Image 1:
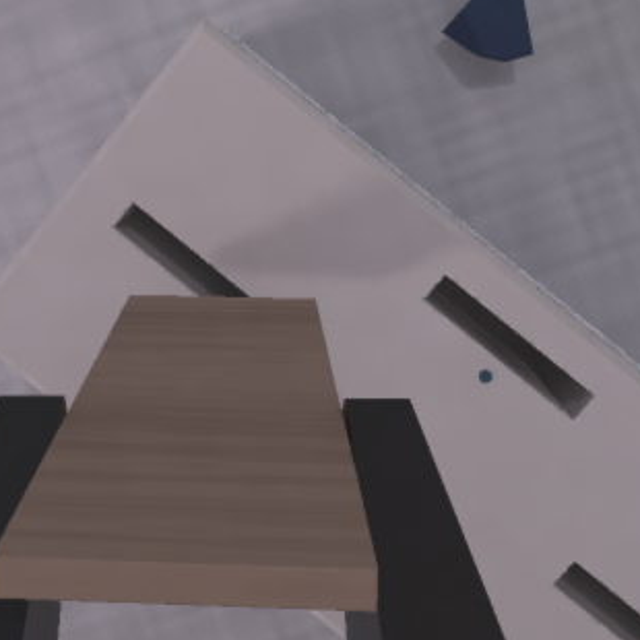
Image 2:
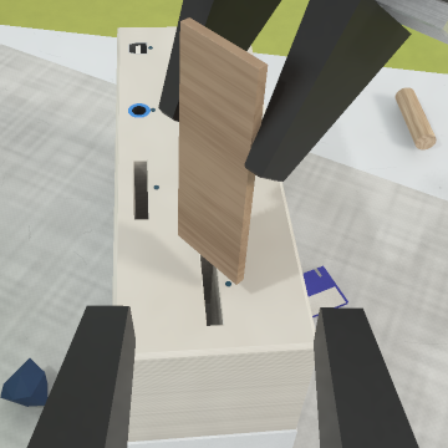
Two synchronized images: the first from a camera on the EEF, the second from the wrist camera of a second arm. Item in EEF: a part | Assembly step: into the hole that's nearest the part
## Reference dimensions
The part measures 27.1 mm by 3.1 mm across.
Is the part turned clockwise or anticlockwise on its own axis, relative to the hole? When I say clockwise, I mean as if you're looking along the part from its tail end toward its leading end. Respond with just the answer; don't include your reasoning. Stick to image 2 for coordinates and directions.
anticlockwise
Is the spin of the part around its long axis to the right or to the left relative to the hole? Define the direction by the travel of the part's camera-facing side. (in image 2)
right
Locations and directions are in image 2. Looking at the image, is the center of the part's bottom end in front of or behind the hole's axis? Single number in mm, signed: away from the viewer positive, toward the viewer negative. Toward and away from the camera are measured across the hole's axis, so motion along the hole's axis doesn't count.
5
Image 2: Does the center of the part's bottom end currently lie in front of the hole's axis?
no
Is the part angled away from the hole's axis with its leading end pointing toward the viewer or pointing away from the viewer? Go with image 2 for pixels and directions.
toward
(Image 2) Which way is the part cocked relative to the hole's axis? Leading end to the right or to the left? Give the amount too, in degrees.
0.4° right
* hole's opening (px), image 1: x=196, y=274
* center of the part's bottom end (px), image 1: x=222, y=306
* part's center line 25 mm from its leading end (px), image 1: x=215, y=356
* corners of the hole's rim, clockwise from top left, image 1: x=133, y=202, x=280, y=322, x=259, y=346, x=113, y=227
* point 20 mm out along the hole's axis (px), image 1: x=183, y=303
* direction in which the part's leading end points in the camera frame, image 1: [0.05, -0.11, 0.99]
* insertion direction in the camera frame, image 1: [0.08, -0.09, 0.99]
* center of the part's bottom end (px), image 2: x=209, y=257
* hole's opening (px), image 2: x=210, y=285
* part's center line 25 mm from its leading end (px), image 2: x=212, y=201
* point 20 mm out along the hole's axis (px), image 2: x=213, y=245
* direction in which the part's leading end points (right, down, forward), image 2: [-0.05, 0.75, 0.66]
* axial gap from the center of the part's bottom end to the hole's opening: 7 mm
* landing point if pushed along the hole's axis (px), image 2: x=208, y=271
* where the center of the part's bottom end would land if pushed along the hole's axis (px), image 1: x=225, y=296
